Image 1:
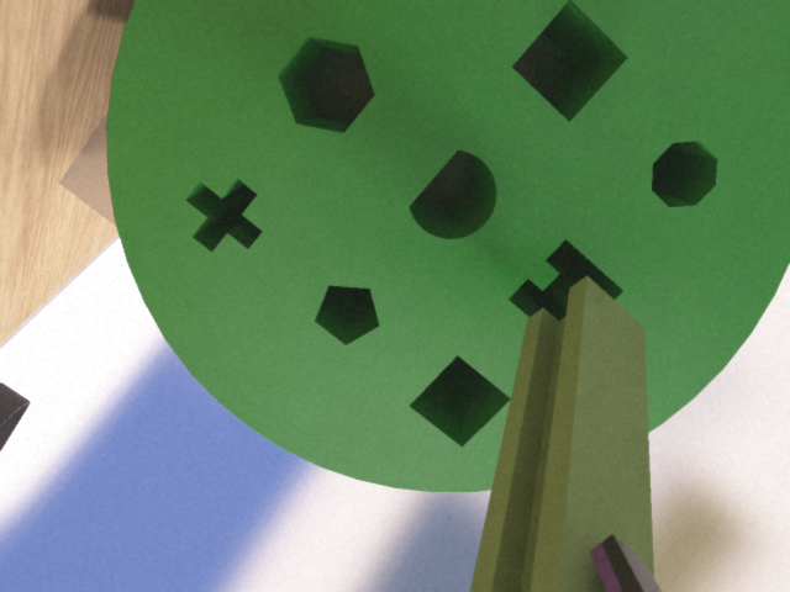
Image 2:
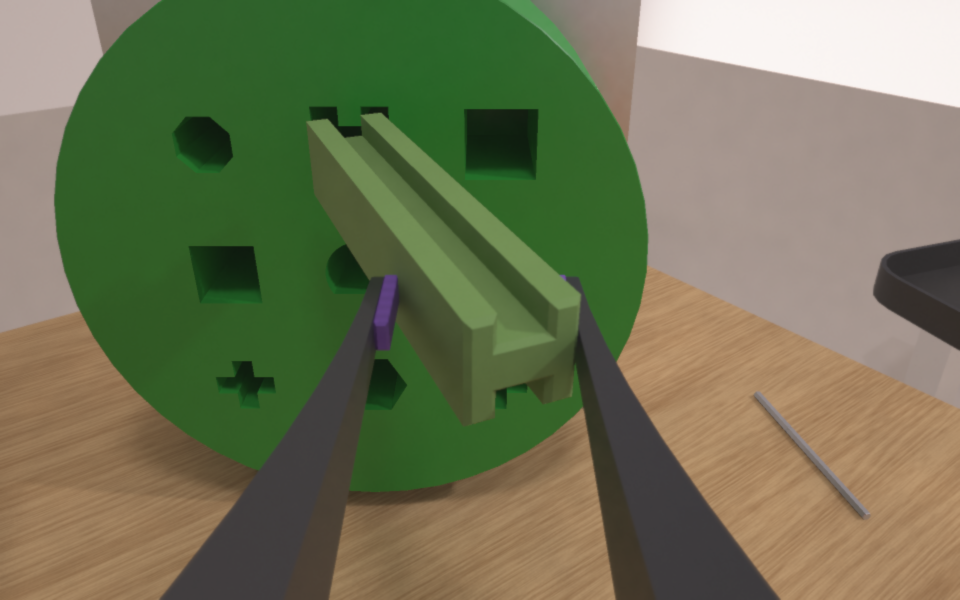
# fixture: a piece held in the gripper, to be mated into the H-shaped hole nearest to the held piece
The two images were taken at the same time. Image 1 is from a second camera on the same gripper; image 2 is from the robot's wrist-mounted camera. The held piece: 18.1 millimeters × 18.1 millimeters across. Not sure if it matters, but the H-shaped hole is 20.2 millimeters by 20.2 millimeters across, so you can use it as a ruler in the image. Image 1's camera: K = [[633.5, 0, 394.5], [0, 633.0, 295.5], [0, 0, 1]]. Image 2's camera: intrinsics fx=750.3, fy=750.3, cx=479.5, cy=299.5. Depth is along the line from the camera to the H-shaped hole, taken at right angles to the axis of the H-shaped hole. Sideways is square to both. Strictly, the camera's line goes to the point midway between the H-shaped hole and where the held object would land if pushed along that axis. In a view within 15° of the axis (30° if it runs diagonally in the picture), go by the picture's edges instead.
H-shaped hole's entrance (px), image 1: (565, 295)
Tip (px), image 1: (584, 320)
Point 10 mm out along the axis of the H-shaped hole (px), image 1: (576, 308)
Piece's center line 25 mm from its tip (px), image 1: (578, 393)
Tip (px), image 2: (346, 152)
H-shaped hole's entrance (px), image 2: (351, 145)
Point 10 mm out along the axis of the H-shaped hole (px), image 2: (345, 157)
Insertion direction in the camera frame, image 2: [0.00, -0.48, 0.88]
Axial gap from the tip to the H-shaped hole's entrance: 13.1 mm
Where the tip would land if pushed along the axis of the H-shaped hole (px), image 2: (354, 137)
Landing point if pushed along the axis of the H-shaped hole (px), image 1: (569, 302)
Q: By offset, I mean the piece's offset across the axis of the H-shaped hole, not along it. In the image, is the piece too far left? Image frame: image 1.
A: No
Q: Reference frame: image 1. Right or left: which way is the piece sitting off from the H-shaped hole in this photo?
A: right
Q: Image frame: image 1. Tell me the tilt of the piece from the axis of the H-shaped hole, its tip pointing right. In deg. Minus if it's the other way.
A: 17
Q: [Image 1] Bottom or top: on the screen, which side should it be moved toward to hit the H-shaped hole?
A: top
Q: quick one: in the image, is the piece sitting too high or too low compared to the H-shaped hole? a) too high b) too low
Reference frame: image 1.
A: b
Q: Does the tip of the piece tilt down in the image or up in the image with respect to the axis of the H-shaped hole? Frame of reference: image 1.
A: Up
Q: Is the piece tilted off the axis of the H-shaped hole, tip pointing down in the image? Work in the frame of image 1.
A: No
